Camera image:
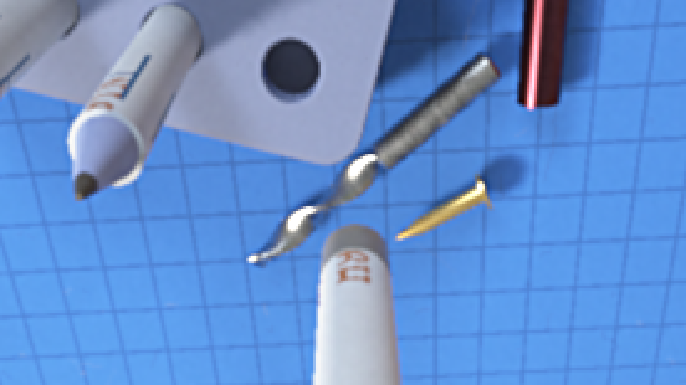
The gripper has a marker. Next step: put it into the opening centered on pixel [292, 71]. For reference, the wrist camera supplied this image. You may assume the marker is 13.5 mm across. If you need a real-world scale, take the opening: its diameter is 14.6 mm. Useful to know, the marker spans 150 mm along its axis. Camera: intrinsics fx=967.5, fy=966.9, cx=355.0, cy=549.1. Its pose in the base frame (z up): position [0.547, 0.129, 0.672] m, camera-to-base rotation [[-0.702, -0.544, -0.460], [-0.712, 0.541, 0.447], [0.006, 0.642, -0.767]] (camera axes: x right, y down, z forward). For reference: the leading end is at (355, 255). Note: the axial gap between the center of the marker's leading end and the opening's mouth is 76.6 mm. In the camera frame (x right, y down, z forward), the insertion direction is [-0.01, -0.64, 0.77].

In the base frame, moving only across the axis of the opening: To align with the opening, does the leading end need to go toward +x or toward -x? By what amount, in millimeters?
21.8 mm +x
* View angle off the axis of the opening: 13.9 degrees

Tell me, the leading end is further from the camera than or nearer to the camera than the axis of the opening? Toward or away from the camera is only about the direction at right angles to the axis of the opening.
Further

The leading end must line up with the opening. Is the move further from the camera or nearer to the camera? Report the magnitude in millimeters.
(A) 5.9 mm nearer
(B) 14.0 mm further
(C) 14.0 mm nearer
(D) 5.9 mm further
C
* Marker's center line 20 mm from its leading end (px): (356, 295)
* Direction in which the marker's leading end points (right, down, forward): [-0.01, -0.60, 0.80]
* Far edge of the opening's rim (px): (290, 102)

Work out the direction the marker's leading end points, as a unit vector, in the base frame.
[-0.03, 0.03, -1.00]
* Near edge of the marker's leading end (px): (358, 227)
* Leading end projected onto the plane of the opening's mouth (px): (353, 135)
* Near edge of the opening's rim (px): (293, 39)

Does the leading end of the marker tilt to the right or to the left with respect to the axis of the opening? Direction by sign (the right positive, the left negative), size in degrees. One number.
0.1

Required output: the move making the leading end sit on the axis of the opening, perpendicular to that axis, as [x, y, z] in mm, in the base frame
[21.8, 0.1, 0.0]

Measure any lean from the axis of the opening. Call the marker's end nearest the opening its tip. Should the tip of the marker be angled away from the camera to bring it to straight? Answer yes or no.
no

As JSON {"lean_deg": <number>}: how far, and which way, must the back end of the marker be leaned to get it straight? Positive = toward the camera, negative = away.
{"lean_deg": -2.7}
